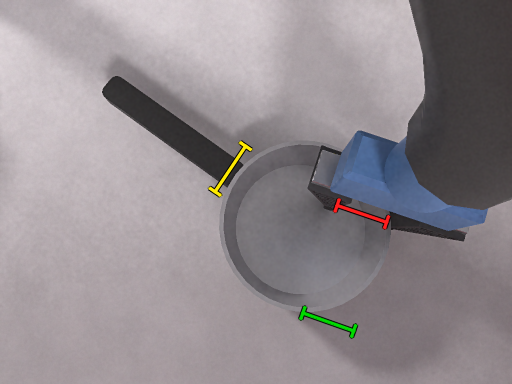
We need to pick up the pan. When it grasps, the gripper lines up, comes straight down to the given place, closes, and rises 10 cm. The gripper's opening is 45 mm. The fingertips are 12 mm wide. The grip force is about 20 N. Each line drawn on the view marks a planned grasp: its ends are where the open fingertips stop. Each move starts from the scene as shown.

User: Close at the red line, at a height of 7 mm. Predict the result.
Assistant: It swings in the fingers, since they grip too far from its center of mass.

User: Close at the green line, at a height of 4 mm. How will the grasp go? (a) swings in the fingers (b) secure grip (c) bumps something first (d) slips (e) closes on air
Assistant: c
